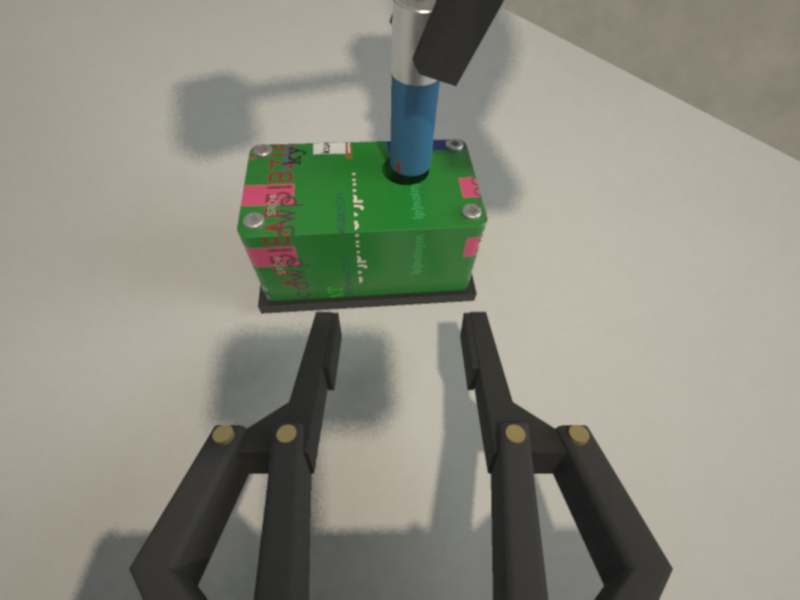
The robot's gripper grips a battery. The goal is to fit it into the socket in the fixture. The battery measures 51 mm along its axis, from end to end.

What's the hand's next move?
Move the battery 1.5 mm to the left and 1.3 mm nearer to the camera. Then slide it straight in.
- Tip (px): (410, 163)
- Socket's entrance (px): (405, 169)
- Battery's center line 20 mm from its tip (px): (413, 109)
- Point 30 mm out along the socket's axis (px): (410, 85)
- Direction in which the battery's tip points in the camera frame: [-0.04, 0.54, 0.84]
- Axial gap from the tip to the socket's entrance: 1.7 mm
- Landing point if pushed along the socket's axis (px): (409, 167)
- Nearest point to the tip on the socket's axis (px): (405, 165)
